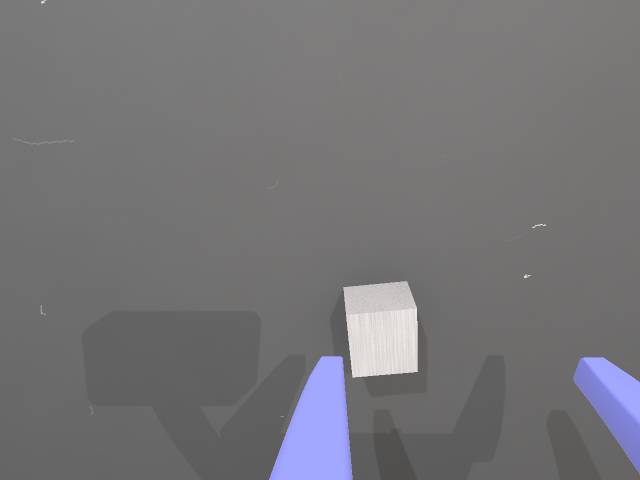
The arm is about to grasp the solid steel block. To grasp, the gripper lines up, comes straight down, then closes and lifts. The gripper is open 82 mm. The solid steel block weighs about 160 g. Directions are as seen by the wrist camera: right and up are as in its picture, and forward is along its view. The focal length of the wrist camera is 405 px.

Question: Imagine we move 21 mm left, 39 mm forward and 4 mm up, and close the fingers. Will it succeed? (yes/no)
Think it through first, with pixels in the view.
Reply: Open fingertips: (289, 329) and (472, 330)
Their height above the table: 11 mm
Way in: clear.
The fingers overlap it by 10 mm from their tips.
Width at the pads: 29 mm
Once gripped, the pads press on it about 5° from head-on.
Weight: about 160 g
Center of mass: (379, 328), 1 mm horizontally from the middle of where it's gripped
The pads can hold that.
Answer: yes

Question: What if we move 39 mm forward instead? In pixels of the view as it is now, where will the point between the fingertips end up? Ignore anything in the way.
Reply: (429, 340)

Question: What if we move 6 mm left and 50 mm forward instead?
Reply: (409, 334)

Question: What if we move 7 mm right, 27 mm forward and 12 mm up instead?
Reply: (453, 317)

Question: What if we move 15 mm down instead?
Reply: (459, 410)

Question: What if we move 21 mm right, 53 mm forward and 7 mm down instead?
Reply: (465, 348)

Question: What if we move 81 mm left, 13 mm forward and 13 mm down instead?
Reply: (236, 392)
